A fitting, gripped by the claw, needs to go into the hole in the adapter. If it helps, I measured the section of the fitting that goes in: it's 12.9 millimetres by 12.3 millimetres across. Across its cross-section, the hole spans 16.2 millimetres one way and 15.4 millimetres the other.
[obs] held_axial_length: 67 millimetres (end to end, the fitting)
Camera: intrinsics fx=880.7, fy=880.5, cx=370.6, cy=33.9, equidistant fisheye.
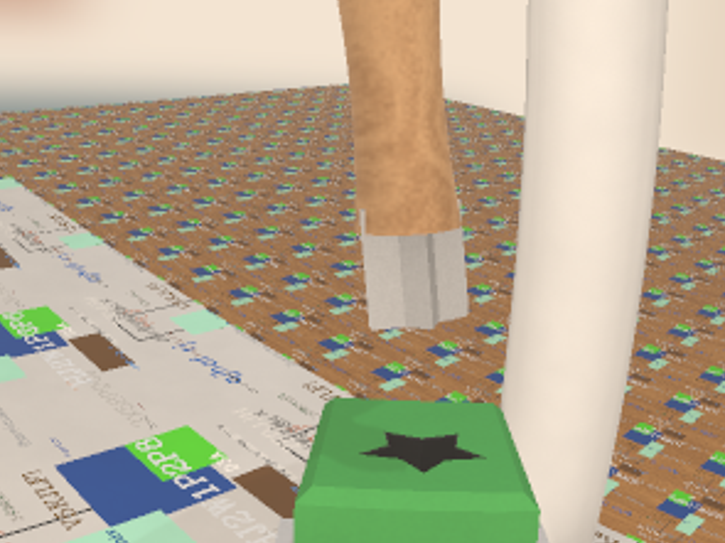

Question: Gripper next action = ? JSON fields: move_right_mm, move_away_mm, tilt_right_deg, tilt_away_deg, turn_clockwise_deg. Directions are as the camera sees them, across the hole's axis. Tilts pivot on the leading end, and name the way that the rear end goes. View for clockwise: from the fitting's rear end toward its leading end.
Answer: {"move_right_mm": 1.8, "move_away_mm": 6.7, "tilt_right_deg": 7, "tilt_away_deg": 0, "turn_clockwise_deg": 18}
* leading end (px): (414, 320)
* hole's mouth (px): (422, 449)
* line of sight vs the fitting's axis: 78 degrees
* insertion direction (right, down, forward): [-0.04, 0.99, -0.12]
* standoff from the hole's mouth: 20 mm
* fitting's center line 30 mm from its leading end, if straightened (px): (424, 80)
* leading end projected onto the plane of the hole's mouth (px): (407, 466)
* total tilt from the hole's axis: 7 degrees
